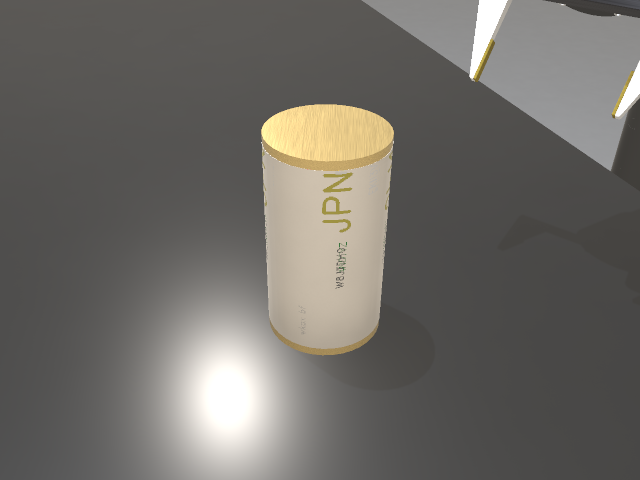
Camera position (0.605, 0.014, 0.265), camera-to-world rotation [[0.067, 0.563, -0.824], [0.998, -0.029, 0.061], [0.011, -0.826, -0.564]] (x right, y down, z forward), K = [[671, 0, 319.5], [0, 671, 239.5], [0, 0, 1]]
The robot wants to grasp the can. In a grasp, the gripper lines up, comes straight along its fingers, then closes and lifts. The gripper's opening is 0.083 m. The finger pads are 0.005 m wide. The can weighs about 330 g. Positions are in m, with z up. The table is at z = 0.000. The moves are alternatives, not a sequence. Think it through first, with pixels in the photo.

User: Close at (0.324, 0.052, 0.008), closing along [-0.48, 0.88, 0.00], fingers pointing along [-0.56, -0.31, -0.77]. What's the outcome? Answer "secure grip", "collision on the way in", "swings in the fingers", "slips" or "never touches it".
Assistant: Open fingertips: (284, 361) and (405, 308)
Their height above the table: 0.008 m
Way in: clear.
The fingers overlap it by 0.011 m from their tips.
They meet a corner or a slope.
That's too steep for friction to hold.
Answer: slips

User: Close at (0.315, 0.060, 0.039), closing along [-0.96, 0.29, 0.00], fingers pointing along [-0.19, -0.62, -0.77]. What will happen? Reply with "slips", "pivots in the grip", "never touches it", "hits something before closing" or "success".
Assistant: Open fingertips: (350, 330) and (376, 240)
Their height above the table: 0.039 m
Way in: clear.
The fingers overlap it by 0.016 m from their tips.
They meet a corner or a slope.
That's too steep for friction to hold.
Answer: slips

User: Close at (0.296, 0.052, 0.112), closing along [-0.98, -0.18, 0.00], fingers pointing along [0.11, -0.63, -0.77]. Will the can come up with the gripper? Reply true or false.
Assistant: Open fingertips: (329, 113) and (375, 185)
Their height above the table: 0.112 m
Way in: clear.
The fingers overlap it by 0.015 m from their tips.
Width at the pads: 0.061 m
Once gripped, the pads press on it about 20° from head-on.
Weight: about 330 g
Center of mass: (325, 232)
The pads can hold that.
Answer: true
